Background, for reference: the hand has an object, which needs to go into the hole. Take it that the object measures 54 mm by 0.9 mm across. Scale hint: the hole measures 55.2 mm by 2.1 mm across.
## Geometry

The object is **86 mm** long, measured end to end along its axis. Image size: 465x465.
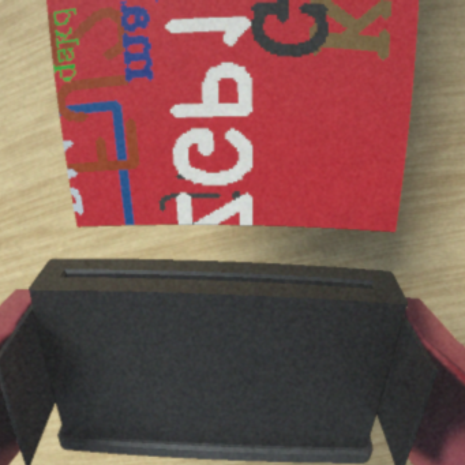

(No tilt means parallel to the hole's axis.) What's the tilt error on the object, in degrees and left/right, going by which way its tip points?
3° right

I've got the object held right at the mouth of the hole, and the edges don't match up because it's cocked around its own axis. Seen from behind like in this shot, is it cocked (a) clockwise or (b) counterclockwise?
a

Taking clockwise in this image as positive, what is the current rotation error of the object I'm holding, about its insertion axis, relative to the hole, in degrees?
+3°

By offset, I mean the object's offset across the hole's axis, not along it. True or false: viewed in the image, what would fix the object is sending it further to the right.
False

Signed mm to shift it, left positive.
2 mm

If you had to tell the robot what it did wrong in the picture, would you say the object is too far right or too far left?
I'd say it's too far right.
